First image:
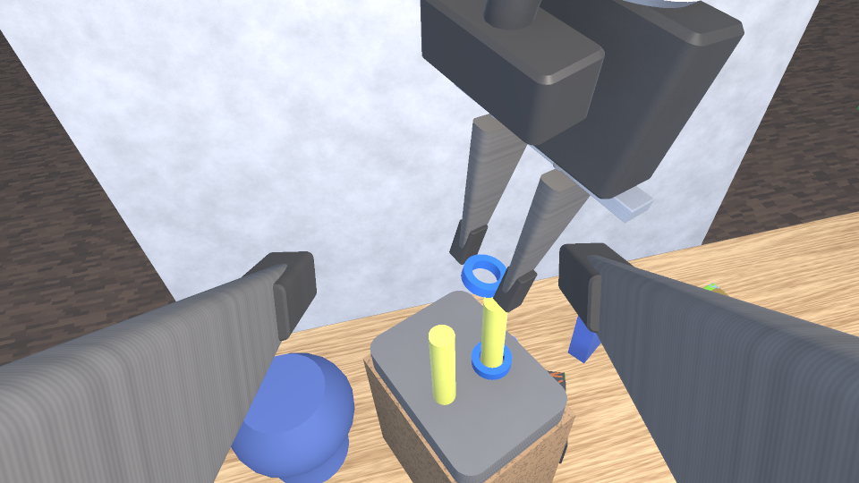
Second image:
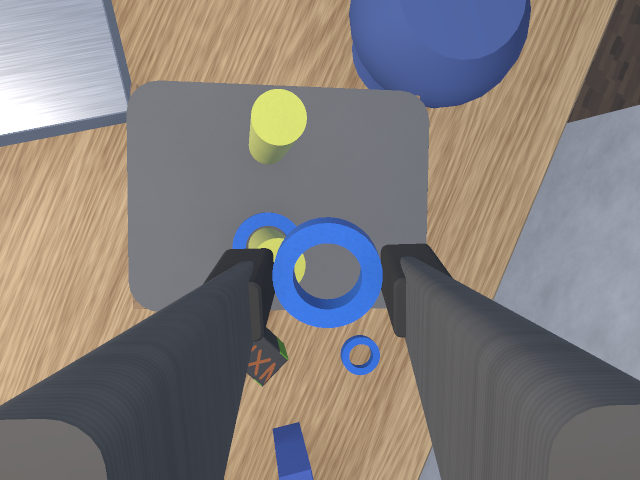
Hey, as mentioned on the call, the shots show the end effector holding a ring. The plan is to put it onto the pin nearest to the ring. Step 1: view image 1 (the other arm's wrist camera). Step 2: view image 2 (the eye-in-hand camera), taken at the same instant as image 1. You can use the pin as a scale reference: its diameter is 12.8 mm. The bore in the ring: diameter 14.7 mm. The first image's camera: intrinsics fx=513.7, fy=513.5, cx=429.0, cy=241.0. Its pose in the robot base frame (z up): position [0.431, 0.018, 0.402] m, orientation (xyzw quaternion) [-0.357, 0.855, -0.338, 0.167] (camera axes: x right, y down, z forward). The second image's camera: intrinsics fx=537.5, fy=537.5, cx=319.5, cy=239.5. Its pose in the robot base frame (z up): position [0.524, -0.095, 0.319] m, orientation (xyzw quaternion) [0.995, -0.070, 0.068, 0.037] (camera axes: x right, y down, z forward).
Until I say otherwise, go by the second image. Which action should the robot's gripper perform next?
Tilt the ring's back end 8° right and 11° up in the image, pivoting on its leading end. Shift the ring 10.4 mm left. Then guide it straight on.

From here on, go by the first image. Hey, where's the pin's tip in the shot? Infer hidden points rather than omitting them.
[496, 301]

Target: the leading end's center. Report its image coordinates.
[483, 279]

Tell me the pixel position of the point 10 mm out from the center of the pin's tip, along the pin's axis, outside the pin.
[497, 289]

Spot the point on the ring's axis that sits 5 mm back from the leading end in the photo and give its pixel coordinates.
[485, 273]

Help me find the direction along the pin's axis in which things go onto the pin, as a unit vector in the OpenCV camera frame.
[0.04, 0.70, 0.72]

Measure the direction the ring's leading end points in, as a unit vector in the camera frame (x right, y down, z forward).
[-0.19, 0.68, 0.71]

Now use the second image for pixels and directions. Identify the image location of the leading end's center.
[327, 268]

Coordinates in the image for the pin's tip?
[278, 265]

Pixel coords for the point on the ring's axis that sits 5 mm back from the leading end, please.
[327, 275]

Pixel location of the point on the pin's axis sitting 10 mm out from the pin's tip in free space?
[281, 270]

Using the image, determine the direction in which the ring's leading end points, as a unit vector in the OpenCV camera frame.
[0.01, -0.25, 0.97]

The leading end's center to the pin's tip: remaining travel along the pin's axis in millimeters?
7.5 mm

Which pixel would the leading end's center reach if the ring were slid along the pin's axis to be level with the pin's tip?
[322, 264]

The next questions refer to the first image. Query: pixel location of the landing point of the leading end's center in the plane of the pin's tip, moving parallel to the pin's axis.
[482, 288]
